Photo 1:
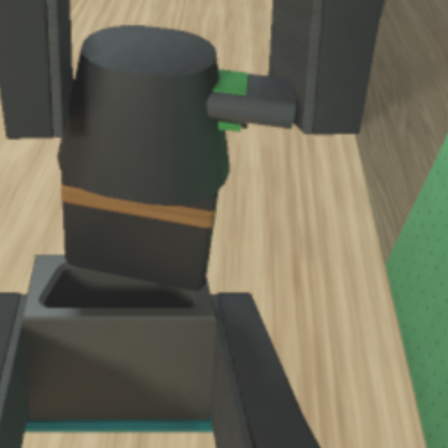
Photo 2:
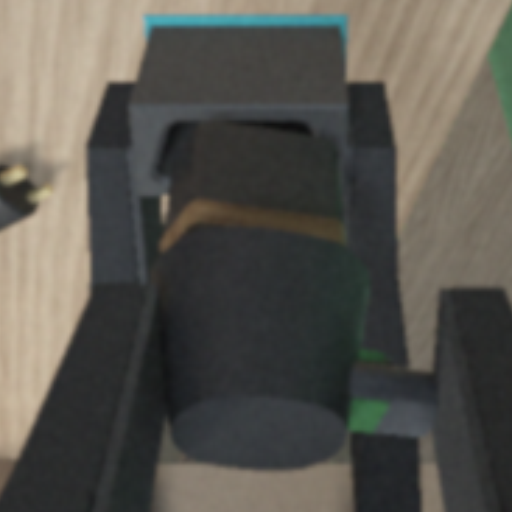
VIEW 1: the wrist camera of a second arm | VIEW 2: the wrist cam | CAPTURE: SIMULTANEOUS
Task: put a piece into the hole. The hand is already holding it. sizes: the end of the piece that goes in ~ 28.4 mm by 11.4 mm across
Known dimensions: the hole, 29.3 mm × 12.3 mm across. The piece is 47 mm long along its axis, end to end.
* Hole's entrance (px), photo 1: (118, 283)
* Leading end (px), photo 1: (138, 258)
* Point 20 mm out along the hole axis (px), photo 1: (118, 198)
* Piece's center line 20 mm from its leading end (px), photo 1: (141, 181)
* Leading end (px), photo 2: (262, 151)
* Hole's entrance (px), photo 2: (240, 153)
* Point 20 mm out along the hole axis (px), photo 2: (233, 236)
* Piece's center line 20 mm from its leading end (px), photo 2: (261, 252)
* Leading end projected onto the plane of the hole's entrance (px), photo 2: (262, 138)
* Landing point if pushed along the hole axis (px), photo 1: (137, 272)
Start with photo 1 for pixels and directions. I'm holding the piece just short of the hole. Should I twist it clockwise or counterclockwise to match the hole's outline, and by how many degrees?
Counterclockwise, 14 degrees.
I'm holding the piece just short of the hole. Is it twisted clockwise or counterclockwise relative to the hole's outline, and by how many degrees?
Clockwise, 14 degrees.
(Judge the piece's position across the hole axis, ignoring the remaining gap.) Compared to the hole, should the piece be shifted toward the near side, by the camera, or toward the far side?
Toward the near side, 3.3 mm.
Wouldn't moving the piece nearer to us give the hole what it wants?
Yes
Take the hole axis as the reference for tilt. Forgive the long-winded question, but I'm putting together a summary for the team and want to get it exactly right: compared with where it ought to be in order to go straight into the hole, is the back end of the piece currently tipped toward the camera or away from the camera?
Toward
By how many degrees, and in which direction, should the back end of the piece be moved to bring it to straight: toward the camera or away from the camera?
9°, away from the camera
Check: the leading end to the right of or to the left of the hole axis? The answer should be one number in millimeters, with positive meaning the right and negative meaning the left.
3.8
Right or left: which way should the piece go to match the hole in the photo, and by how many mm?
Left, 3.8 mm
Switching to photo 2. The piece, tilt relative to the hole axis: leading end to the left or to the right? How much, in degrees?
2° left
